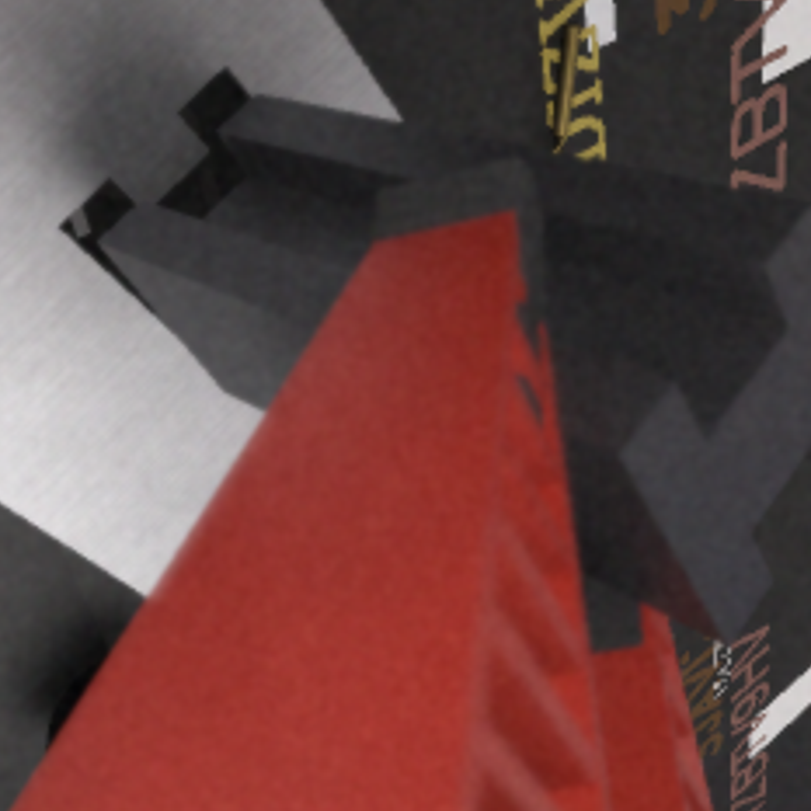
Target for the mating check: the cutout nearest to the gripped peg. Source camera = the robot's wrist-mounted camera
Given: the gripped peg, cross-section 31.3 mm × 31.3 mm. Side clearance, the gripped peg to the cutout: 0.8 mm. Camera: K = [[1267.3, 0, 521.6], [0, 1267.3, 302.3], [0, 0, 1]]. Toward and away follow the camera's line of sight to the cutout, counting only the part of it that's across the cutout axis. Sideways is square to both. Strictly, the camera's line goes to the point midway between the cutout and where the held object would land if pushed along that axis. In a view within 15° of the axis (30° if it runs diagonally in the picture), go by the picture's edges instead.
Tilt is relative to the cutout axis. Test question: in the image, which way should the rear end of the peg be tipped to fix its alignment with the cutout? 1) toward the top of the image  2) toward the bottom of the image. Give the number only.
2
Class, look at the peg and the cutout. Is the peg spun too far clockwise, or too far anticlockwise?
clockwise
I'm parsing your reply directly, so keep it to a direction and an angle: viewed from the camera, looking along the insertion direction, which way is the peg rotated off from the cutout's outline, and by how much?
clockwise 6.7°
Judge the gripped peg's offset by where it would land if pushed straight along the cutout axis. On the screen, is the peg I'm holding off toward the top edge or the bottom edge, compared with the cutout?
bottom
